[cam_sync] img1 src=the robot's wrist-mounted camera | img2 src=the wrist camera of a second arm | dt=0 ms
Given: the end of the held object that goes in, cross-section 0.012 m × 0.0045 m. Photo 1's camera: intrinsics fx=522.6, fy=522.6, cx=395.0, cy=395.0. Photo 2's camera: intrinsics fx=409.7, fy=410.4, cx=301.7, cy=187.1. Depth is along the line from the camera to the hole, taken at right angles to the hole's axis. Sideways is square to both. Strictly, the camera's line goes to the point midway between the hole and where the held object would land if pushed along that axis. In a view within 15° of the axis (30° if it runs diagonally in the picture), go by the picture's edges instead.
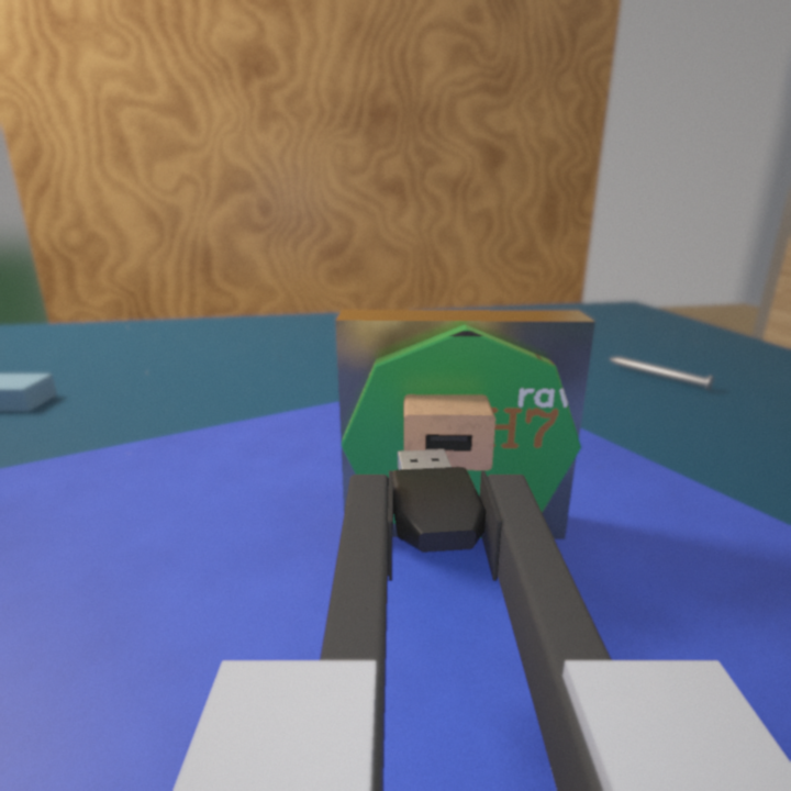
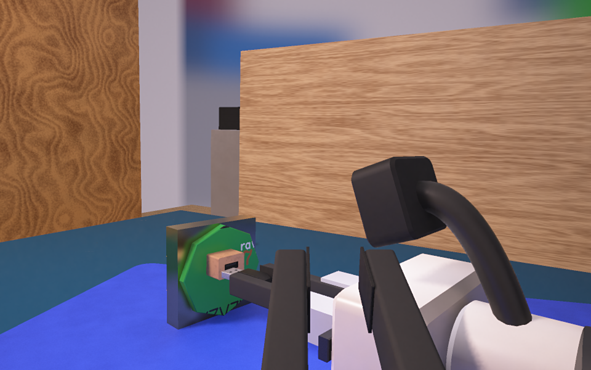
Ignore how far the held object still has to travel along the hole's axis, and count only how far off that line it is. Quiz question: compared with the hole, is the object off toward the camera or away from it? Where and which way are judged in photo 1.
Away from it

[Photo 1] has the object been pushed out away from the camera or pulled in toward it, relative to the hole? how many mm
pushed out away from the camera, 1 mm

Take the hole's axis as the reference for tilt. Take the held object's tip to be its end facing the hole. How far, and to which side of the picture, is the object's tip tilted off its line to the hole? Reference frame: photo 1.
7° to the left

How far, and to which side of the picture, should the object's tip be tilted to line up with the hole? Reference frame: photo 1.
7° to the right

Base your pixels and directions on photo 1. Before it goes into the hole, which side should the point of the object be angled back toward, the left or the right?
It should be angled back toward the right.

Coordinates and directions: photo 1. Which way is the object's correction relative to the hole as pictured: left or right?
Right

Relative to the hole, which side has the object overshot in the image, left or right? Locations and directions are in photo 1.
Left

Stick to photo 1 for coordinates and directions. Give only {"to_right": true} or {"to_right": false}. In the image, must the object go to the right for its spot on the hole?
{"to_right": true}
